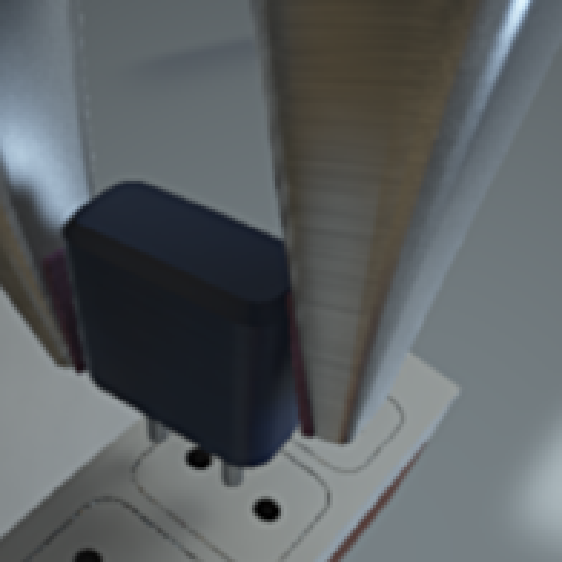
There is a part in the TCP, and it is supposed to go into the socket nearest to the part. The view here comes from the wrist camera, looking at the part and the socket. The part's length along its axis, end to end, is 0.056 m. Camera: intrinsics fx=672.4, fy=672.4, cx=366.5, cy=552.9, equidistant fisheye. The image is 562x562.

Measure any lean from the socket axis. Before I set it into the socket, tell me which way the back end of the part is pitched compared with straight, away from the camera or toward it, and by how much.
Toward the camera by 3°
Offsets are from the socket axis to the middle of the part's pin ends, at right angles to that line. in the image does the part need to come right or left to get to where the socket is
right
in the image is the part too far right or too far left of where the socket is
too far left
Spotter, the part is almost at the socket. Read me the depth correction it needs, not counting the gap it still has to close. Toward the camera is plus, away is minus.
-1.3 mm
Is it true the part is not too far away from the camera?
Yes
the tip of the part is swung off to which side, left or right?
right
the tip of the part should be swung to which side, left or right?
left
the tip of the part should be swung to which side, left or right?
left
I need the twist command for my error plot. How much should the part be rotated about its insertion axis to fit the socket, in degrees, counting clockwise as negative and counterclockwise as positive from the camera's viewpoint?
-4°
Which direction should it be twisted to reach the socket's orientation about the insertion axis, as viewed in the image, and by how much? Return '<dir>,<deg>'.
clockwise,4
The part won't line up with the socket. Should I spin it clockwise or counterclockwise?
Spin it 4° clockwise.
